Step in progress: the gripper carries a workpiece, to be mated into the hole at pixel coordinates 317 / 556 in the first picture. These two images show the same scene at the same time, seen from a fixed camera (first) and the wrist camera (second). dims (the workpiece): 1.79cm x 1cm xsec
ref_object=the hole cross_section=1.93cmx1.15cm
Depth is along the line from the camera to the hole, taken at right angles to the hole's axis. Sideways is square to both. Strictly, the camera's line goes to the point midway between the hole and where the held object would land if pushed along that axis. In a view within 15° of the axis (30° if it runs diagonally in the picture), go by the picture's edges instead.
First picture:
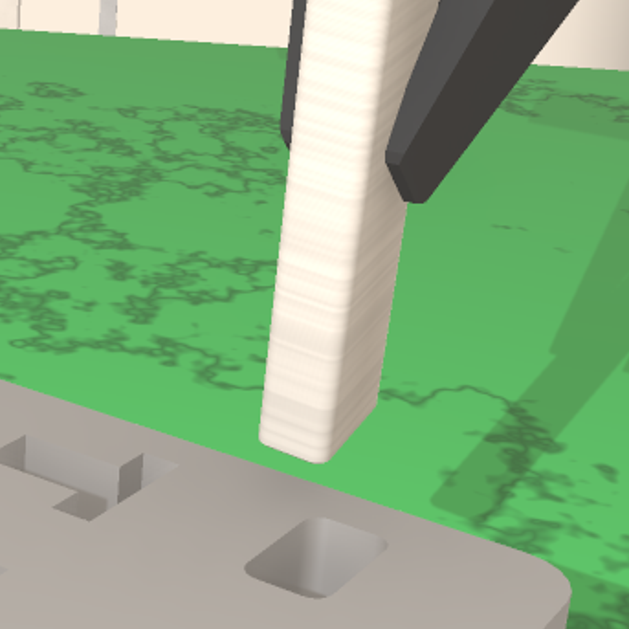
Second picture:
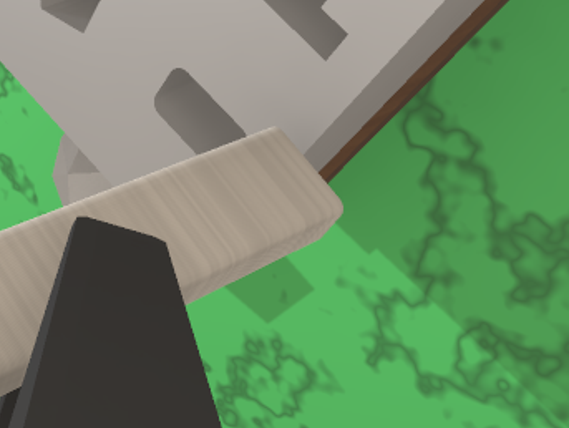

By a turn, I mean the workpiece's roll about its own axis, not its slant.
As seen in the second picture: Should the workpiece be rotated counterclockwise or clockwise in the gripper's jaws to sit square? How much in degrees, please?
0°
